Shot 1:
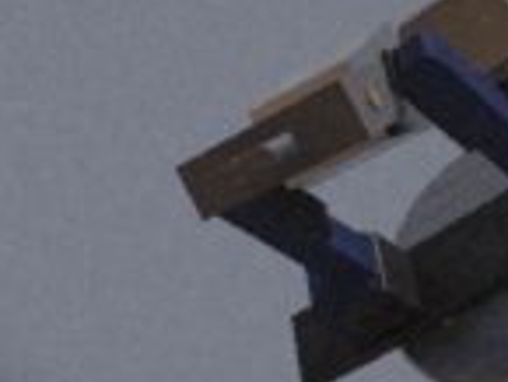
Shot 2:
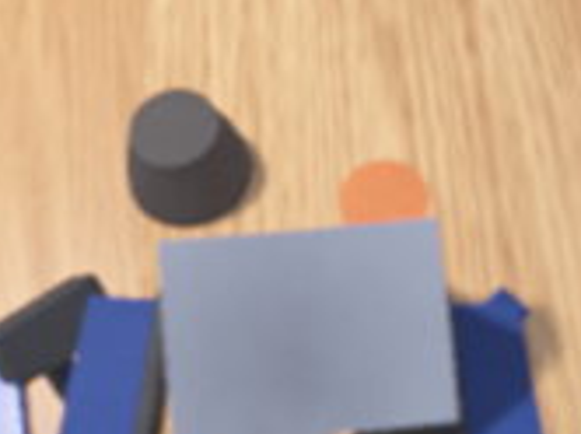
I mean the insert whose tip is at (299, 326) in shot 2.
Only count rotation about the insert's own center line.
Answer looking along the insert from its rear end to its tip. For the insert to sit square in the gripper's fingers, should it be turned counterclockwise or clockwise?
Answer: clockwise

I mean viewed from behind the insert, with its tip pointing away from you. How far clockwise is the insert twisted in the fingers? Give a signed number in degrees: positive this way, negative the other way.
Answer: -6

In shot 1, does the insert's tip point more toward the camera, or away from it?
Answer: toward
